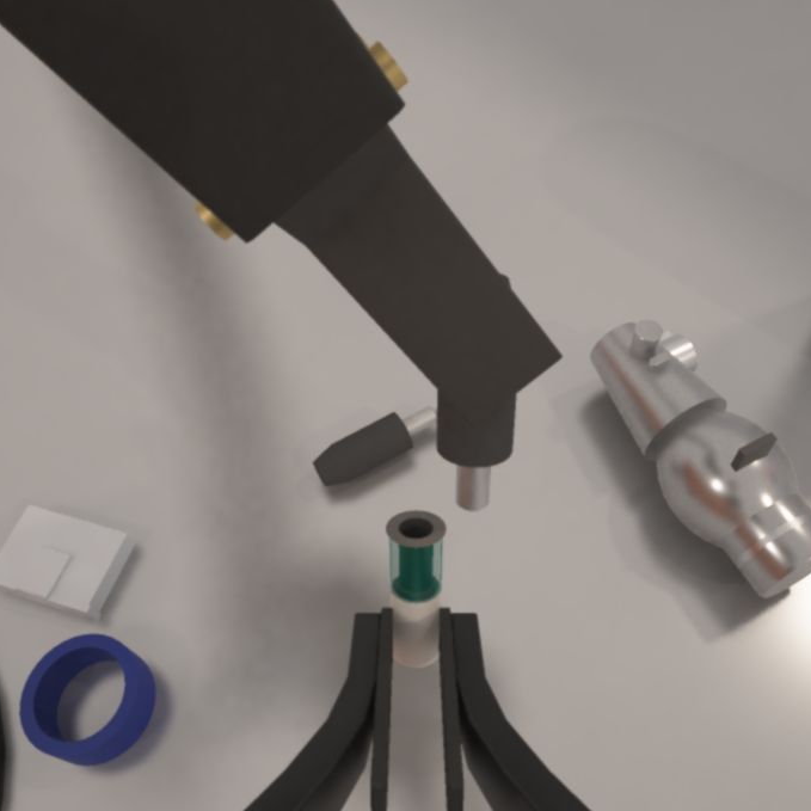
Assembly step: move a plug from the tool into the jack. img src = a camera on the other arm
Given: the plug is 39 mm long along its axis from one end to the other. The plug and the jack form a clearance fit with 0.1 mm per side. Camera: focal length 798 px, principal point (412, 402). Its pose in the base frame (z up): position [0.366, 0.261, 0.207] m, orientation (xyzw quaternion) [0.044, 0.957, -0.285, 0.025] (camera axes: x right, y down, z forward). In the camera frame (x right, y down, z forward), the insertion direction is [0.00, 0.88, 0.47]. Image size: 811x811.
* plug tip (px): (472, 504)
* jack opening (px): (416, 528)
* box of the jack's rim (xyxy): [398, 517, 433, 539]
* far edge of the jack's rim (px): (416, 517)
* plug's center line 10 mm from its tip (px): (474, 452)
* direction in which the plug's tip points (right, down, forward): [0.00, 0.88, 0.47]
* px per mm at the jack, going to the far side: 3.7
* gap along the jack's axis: 3.1 mm
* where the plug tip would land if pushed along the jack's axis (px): (471, 520)
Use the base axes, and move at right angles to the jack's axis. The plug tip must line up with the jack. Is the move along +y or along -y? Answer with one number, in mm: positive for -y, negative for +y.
-1.3
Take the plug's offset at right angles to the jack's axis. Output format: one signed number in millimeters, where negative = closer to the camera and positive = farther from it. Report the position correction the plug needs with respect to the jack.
-2.6
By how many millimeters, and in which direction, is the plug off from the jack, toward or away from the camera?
2.6 mm away from the camera
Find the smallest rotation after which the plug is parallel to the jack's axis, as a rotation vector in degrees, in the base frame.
[0, 0, 0]
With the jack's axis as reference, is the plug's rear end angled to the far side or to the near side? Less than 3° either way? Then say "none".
none
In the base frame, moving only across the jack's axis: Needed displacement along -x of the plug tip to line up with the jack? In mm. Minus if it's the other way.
-9.2
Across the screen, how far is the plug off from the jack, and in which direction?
9.1 mm to the right
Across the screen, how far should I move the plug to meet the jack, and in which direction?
9.1 mm to the left
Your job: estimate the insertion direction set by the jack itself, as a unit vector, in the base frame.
[0.10, 0.48, -0.87]
